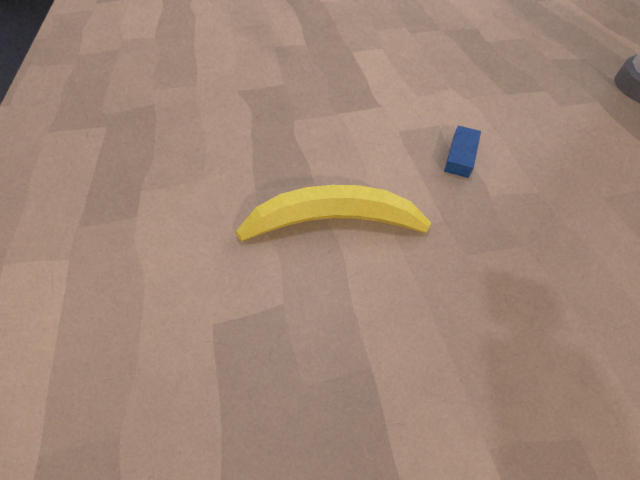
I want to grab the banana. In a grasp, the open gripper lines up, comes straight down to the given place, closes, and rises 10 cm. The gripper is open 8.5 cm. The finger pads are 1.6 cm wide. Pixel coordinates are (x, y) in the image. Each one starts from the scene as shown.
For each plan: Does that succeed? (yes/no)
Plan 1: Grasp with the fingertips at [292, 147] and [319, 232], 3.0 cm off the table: no
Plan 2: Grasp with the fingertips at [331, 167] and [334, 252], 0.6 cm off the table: yes
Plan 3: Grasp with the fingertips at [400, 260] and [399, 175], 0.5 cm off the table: yes
